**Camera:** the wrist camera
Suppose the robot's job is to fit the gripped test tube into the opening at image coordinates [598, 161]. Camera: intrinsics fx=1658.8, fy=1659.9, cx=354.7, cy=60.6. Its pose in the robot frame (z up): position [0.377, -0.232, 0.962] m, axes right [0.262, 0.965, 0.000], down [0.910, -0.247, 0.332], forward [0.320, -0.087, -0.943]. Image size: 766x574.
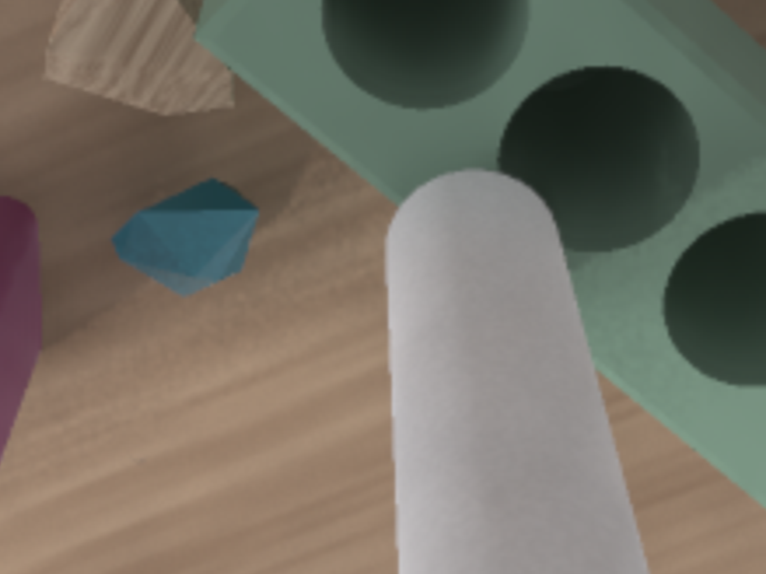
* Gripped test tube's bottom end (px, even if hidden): (471, 246)
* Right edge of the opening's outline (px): (698, 137)
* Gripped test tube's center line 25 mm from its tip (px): (487, 347)
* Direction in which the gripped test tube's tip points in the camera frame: [0.00, -0.33, 0.94]
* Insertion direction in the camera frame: [0.00, -0.33, 0.94]
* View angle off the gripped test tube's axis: 26 degrees
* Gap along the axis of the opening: 0.0011 m
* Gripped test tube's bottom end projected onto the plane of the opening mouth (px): (471, 242)

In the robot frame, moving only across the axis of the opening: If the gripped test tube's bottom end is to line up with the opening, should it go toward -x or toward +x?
-x

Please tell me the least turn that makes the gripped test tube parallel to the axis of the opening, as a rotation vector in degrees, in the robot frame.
[0, 0, 0]

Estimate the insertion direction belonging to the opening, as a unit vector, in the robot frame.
[0.00, 0.00, -1.00]

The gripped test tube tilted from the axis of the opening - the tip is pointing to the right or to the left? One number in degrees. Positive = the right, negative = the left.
0

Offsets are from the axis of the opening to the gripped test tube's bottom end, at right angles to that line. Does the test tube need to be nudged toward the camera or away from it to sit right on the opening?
Toward it

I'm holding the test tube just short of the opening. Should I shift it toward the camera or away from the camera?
I should shift it toward the camera.
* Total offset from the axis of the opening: 0.0185 m
